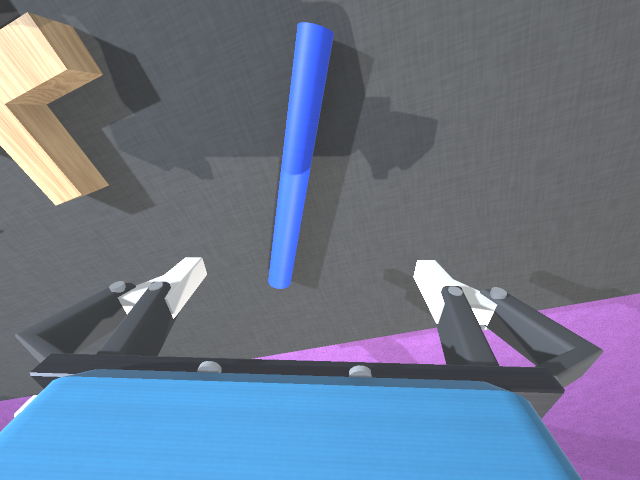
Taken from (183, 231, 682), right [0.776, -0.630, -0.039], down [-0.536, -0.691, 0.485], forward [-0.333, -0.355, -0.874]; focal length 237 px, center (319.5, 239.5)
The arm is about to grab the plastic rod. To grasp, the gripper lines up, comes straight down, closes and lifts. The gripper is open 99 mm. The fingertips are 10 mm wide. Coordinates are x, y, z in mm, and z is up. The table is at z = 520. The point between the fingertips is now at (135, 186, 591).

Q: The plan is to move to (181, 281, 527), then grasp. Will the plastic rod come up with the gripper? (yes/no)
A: no
